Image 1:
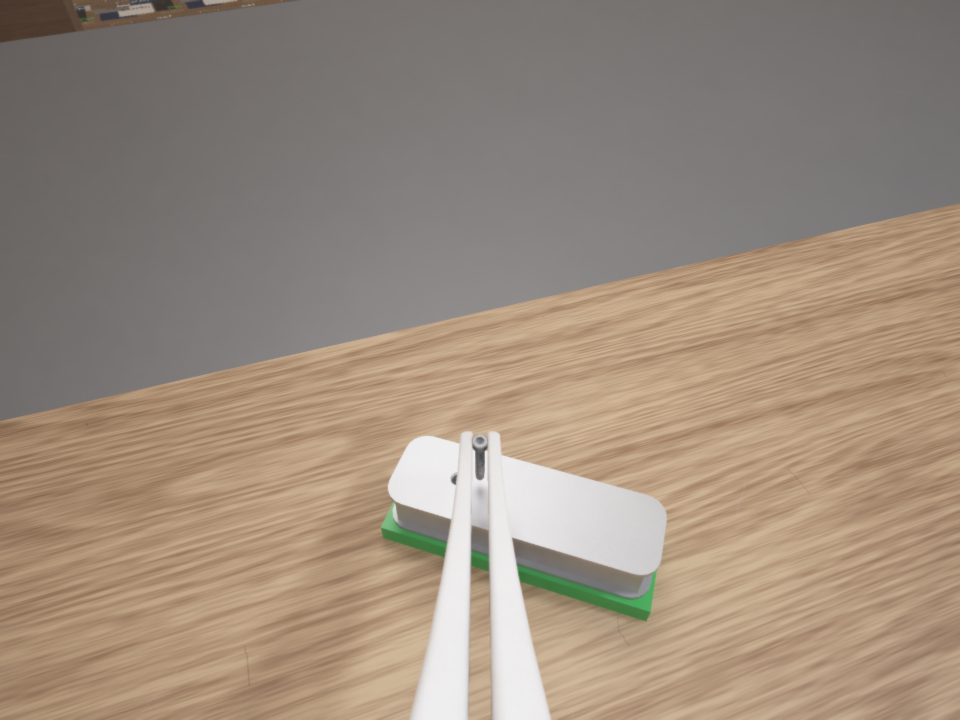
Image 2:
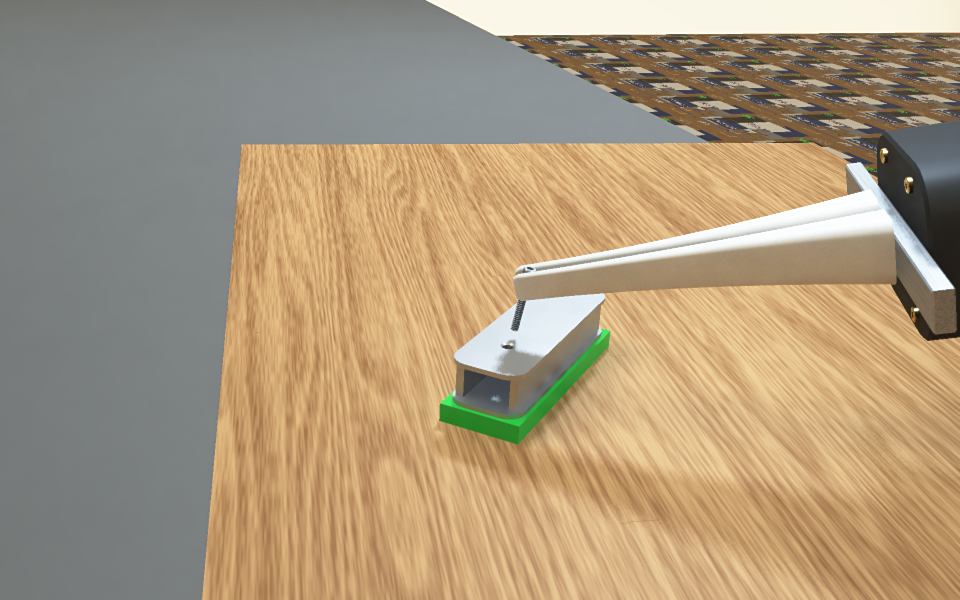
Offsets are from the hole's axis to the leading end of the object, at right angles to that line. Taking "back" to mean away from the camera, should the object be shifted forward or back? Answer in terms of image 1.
back

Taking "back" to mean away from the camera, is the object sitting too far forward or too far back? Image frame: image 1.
too far forward

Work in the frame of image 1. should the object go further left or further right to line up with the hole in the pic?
further left

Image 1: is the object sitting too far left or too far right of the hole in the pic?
too far right

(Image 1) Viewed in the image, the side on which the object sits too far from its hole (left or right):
Right

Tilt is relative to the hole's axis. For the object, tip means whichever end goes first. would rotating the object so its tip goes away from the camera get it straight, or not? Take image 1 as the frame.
no

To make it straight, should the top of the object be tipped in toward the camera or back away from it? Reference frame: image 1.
It should be tipped 10 degrees back away from the camera.
